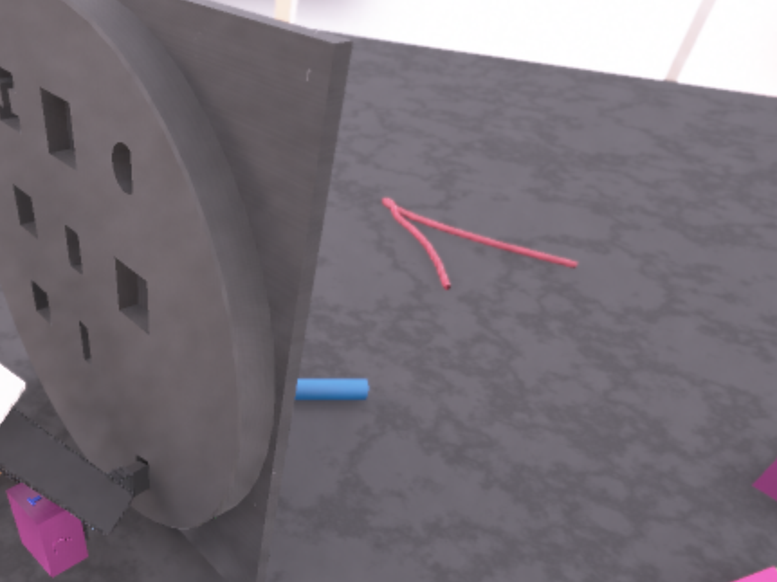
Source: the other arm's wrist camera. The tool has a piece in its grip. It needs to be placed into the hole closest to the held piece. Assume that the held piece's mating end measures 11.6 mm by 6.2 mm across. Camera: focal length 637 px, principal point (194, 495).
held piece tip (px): (144, 472)
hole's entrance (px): (142, 469)
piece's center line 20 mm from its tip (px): (99, 496)
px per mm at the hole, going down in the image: 2.7
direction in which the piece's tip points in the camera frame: [0.77, -0.45, 0.45]
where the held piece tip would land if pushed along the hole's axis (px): (144, 471)
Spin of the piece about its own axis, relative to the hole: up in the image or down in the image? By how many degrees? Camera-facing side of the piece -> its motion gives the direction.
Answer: up, 3°
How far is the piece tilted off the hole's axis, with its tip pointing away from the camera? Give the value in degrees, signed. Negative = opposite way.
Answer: 3
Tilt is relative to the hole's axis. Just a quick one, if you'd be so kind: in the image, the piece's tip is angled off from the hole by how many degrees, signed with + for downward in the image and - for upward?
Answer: -3°
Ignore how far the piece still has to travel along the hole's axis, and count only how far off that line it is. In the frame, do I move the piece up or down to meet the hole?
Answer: up
